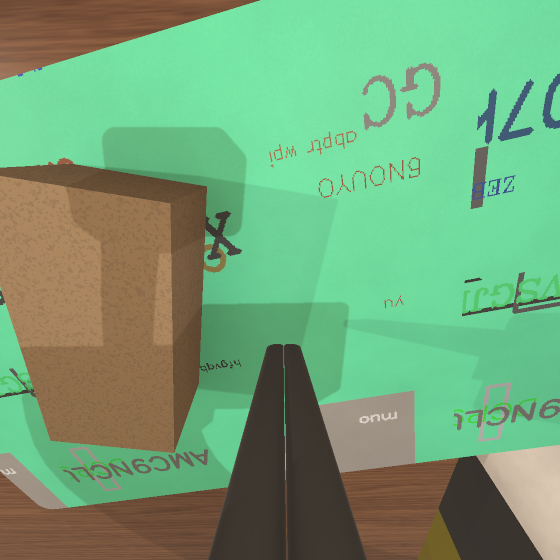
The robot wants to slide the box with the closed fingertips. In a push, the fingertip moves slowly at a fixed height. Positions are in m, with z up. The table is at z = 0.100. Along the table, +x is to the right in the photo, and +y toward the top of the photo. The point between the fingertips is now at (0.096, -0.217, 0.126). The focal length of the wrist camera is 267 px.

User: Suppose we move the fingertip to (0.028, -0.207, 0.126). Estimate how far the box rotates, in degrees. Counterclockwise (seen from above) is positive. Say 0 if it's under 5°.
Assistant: 0

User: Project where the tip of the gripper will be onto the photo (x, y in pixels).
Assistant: (108, 327)

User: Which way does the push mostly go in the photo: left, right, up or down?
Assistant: left

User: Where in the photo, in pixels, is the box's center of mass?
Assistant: (126, 317)
